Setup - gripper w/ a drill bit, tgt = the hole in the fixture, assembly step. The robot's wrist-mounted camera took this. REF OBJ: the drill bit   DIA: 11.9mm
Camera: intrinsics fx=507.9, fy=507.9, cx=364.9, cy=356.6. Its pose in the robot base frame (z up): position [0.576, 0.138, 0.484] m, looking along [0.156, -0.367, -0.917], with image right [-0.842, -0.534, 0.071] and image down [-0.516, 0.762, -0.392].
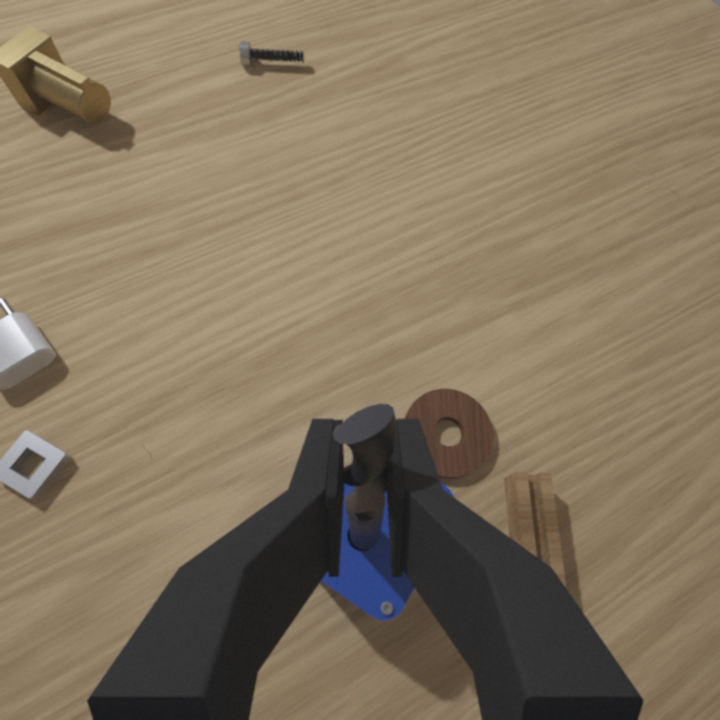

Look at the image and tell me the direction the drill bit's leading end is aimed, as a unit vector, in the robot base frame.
[-0.10, 0.03, -0.99]

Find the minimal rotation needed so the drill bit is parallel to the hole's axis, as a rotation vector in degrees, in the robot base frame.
[-2, -6, 0]

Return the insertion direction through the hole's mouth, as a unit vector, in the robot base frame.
[0.00, 0.00, -1.00]

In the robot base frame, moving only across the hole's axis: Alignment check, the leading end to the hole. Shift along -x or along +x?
+x

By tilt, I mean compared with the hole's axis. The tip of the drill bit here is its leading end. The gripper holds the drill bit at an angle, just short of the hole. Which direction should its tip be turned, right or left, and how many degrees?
Left, 4 degrees

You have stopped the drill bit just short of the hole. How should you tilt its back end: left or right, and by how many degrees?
Right, 4°

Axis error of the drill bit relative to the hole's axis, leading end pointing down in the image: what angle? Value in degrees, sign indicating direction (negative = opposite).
4
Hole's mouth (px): (362, 535)
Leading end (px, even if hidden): (365, 533)
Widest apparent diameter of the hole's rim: 32 px
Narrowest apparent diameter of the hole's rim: 30 px
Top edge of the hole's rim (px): (362, 519)
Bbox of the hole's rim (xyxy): [347, 519, 377, 551]
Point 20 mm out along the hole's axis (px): (365, 531)
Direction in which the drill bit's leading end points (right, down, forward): [0.00, 0.46, 0.89]
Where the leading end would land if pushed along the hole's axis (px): (364, 534)
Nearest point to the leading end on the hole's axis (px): (362, 534)
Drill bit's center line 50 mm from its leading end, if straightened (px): (376, 522)
